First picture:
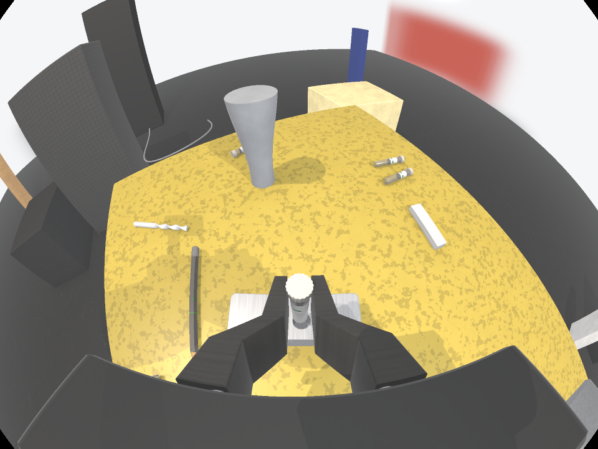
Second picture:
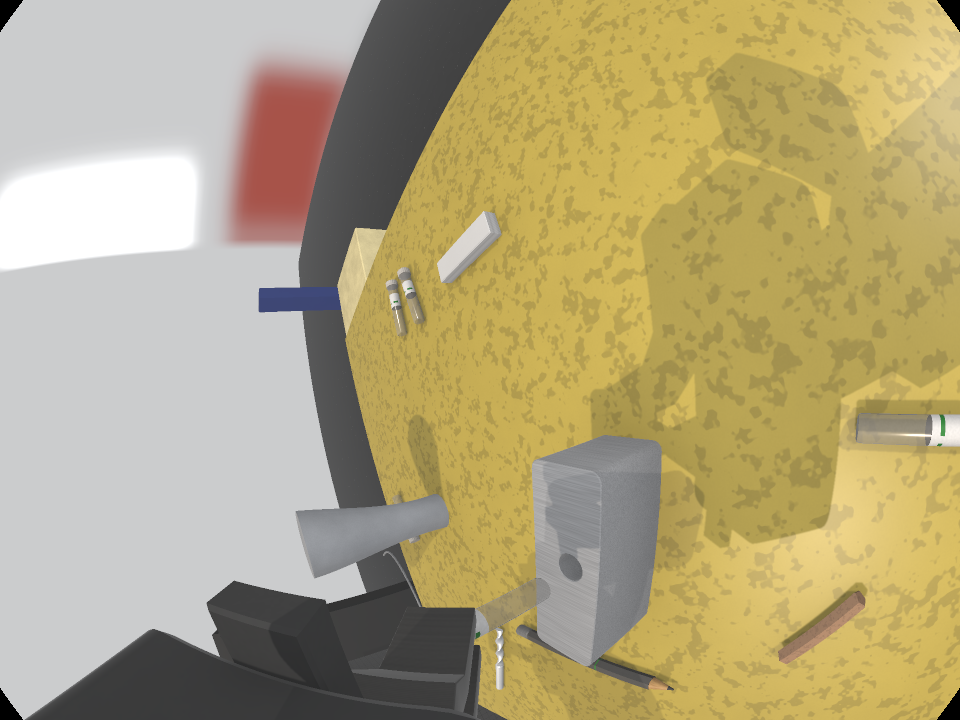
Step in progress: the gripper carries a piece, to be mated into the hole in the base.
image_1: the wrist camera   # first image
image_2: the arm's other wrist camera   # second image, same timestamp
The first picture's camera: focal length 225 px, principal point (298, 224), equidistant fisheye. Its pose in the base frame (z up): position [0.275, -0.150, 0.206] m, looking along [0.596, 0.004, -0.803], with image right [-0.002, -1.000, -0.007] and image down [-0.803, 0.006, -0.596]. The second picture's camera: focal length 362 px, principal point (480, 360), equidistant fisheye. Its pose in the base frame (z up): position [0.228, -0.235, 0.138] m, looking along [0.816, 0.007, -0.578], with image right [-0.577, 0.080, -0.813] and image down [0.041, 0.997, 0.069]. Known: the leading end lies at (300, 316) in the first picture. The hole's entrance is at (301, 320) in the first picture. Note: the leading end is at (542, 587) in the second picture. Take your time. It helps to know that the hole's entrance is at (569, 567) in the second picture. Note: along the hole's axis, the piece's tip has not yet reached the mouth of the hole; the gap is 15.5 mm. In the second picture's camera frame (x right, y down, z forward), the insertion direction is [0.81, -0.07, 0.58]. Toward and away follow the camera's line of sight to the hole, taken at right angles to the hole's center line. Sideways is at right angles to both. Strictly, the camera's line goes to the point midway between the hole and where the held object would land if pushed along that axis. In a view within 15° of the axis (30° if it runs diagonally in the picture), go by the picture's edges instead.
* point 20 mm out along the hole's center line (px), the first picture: (301, 313)
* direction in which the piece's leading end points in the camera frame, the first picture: [0.01, 0.59, 0.80]
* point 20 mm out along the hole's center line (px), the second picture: (532, 590)
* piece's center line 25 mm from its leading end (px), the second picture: (487, 617)
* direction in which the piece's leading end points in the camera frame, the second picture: [0.81, -0.07, 0.58]
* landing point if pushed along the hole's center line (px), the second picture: (570, 570)
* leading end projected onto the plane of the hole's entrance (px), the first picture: (300, 321)

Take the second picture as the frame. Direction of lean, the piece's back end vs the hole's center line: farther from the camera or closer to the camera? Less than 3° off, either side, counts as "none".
none

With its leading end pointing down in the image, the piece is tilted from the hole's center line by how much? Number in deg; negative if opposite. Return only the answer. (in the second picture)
0

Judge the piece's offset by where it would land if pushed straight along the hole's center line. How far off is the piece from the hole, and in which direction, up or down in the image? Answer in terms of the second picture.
1 mm down

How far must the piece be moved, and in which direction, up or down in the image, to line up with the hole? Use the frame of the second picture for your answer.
1 mm up
